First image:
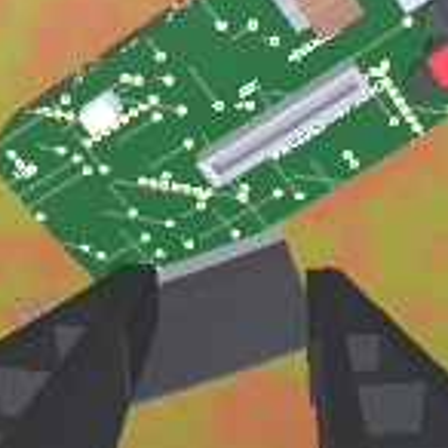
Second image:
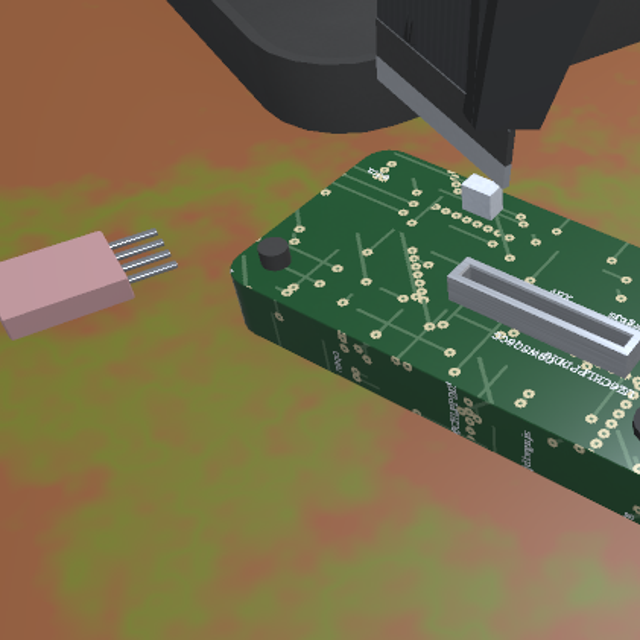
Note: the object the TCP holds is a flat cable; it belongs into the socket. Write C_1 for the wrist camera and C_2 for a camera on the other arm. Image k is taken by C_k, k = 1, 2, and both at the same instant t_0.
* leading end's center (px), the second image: [440, 130]
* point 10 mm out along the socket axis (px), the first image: [286, 156]
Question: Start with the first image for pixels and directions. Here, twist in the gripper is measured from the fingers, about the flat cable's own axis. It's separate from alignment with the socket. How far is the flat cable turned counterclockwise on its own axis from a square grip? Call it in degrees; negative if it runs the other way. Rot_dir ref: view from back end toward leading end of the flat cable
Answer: 18.6
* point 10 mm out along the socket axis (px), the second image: [544, 254]
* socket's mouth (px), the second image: [544, 304]
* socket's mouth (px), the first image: [283, 129]
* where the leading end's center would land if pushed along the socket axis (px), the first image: [199, 180]
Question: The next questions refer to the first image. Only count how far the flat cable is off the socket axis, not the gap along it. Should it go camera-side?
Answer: Yes.
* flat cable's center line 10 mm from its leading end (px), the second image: [443, 71]
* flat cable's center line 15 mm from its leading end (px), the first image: [199, 322]
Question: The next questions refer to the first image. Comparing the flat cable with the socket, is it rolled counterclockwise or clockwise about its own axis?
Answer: clockwise
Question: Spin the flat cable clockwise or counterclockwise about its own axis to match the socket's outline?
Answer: counterclockwise
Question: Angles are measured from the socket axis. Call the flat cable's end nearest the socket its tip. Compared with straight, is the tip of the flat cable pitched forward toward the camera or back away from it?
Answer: The tip is pitched back away from the camera.
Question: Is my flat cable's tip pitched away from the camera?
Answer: Yes.
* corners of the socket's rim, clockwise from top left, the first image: [209, 167], [351, 78], [359, 89], [217, 178]
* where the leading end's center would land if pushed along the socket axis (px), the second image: [450, 262]
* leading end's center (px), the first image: [191, 261]
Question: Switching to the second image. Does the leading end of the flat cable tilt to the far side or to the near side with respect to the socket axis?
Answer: far side
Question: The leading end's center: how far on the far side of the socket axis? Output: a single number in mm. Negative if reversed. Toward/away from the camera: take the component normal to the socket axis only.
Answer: 10
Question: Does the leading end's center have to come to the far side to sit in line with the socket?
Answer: no
